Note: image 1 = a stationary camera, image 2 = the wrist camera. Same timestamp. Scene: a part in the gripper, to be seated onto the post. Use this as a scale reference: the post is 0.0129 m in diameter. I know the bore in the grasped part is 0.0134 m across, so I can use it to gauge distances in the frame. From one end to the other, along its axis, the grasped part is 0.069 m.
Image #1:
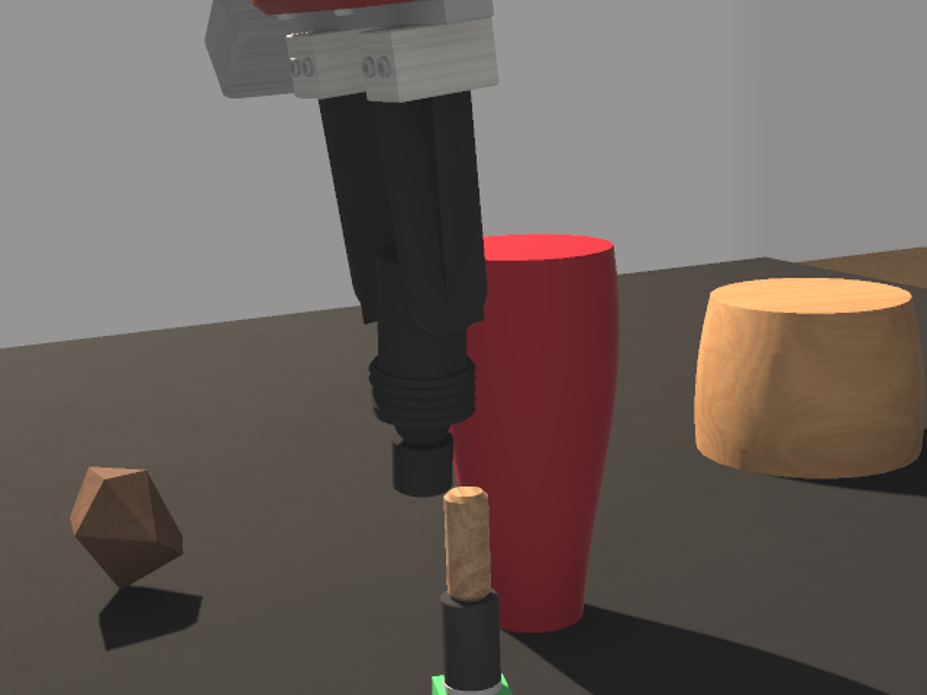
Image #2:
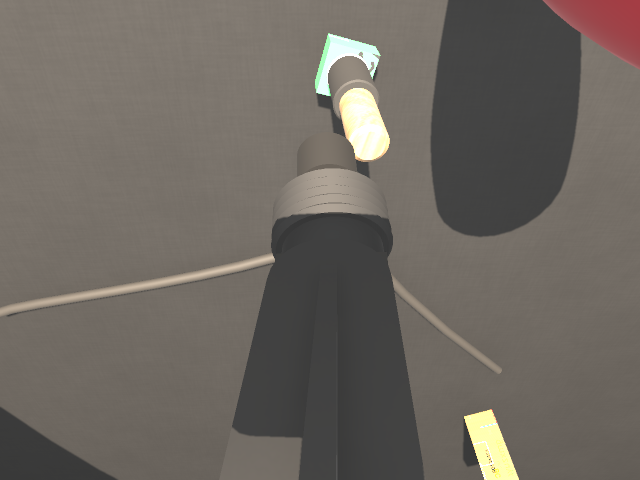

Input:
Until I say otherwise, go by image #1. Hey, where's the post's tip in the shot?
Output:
[465, 491]
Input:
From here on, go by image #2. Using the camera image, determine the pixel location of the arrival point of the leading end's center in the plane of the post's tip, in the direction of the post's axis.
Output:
[324, 148]
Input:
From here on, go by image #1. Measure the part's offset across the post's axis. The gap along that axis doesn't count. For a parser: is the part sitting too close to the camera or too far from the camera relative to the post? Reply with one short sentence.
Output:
It is too close to the camera.
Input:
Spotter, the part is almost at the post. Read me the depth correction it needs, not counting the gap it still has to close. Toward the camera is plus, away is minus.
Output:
-6.2 mm
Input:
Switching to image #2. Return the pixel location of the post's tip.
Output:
[369, 146]
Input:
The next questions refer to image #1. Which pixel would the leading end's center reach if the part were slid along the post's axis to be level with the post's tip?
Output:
[423, 499]
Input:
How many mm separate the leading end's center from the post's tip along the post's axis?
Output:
4.8 mm
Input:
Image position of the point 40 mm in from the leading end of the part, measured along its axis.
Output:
[422, 353]
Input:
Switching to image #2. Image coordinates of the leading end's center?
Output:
[325, 155]
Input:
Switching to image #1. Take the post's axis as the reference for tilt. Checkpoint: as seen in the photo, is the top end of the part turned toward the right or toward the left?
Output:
right
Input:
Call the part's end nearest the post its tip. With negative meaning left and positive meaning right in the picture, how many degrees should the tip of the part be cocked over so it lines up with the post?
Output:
2°
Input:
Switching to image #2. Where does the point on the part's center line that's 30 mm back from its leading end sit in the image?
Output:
[330, 229]
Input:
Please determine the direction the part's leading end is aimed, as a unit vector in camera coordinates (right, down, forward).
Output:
[-0.02, -0.75, 0.66]
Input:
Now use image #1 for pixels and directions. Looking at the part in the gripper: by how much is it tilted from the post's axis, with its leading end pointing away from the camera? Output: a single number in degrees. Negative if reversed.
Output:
8
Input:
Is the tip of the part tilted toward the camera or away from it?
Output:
away
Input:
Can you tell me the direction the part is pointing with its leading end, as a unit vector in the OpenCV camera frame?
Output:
[-0.01, 0.94, 0.35]
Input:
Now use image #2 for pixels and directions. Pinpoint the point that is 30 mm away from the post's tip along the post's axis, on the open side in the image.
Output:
[386, 202]
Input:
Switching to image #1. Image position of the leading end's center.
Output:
[422, 484]
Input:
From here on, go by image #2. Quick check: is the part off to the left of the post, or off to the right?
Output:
It's off to the left.
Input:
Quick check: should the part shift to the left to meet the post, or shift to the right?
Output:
It should shift to the right.
